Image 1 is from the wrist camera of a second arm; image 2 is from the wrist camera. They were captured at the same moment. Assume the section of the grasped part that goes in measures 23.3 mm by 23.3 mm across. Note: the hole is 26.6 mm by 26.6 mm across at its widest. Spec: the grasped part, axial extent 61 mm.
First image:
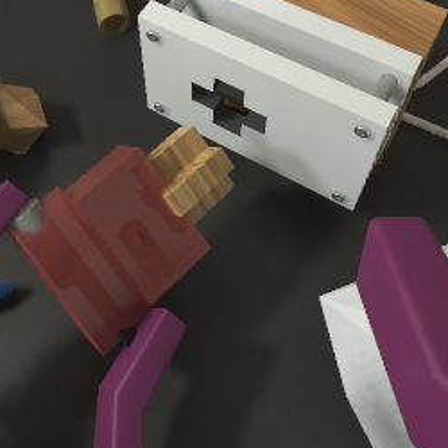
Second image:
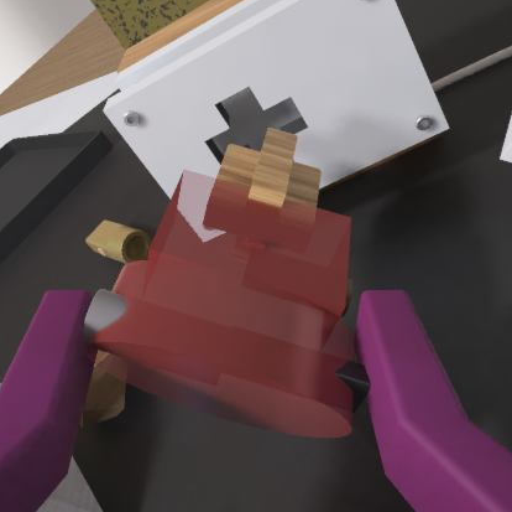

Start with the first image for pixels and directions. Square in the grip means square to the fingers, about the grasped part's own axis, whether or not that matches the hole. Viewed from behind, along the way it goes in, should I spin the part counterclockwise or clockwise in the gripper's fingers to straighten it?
counterclockwise

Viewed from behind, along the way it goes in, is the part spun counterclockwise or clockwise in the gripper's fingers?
clockwise

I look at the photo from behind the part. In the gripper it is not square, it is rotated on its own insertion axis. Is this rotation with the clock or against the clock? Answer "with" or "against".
with

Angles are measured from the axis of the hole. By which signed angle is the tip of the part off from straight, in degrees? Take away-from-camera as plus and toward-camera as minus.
-4°

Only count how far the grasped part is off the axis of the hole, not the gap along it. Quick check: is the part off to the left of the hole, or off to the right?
It's off to the right.

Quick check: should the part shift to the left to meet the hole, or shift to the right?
It should shift to the left.

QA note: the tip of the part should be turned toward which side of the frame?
Left

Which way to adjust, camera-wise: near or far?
Near.
